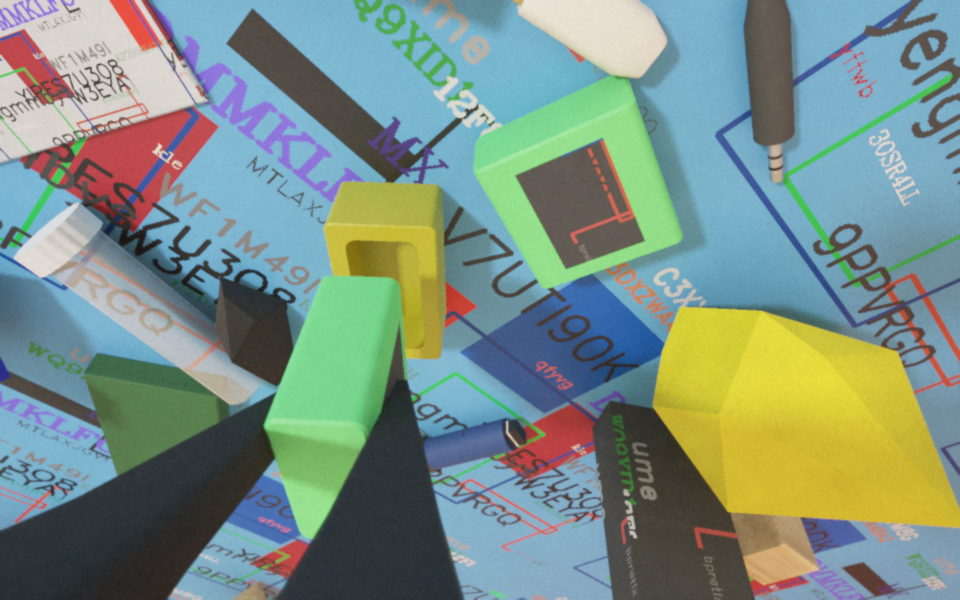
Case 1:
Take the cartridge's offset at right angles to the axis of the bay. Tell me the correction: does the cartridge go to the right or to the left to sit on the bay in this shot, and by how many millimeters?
To the right, 2.6 millimeters
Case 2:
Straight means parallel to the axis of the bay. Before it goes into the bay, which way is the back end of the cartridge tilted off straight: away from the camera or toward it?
The back end is tilted 3° toward the camera.
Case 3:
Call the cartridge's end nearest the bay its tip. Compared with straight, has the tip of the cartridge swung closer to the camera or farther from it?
farther
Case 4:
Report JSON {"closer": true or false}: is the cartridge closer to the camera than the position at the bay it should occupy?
{"closer": true}
